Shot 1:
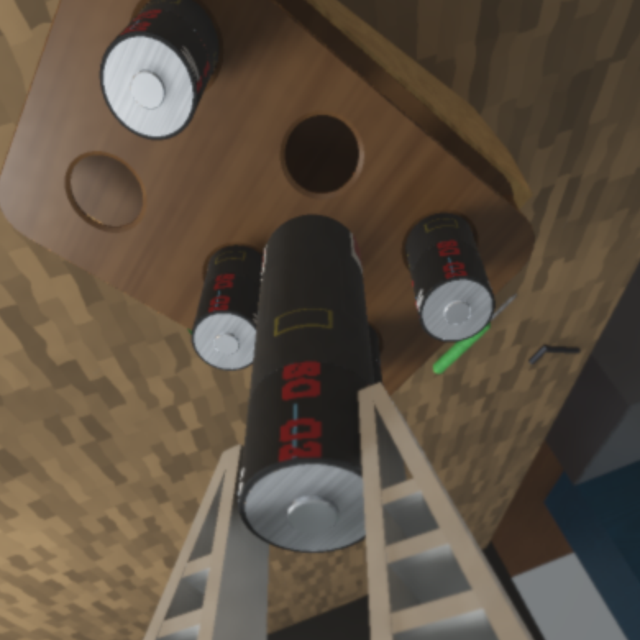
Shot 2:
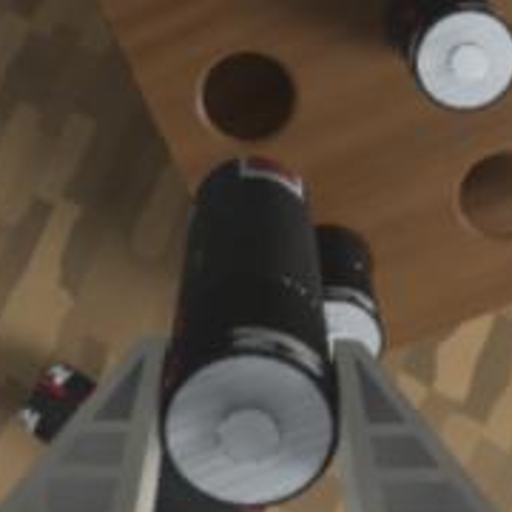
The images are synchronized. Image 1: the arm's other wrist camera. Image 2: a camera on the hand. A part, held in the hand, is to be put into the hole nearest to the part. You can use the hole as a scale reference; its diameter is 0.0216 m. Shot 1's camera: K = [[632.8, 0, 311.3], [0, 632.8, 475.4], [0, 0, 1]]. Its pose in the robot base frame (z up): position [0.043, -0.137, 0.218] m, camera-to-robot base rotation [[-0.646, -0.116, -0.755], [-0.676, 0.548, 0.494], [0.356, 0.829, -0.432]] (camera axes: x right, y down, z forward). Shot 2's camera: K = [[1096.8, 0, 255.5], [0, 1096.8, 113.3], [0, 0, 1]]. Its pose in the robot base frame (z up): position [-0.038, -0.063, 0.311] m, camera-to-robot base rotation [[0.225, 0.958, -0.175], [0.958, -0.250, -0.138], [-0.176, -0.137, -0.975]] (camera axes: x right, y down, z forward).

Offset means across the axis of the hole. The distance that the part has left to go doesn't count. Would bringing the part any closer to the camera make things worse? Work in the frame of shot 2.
No
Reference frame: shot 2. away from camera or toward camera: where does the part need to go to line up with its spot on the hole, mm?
toward camera, 2.3 mm
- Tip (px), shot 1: (312, 261)
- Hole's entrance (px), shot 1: (321, 157)
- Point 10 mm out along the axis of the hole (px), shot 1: (321, 170)
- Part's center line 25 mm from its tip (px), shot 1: (312, 327)
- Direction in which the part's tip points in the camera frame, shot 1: [0.00, -0.73, 0.68]
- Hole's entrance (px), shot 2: (247, 97)
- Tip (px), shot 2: (251, 212)
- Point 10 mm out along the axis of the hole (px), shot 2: (247, 110)
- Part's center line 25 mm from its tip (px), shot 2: (250, 270)
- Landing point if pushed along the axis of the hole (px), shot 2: (252, 107)
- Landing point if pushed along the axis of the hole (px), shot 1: (315, 151)
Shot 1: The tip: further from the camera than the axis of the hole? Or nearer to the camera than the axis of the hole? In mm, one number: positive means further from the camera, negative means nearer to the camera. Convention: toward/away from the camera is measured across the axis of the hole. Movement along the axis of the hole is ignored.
-1.4
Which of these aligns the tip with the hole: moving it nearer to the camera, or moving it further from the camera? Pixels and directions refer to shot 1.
Further
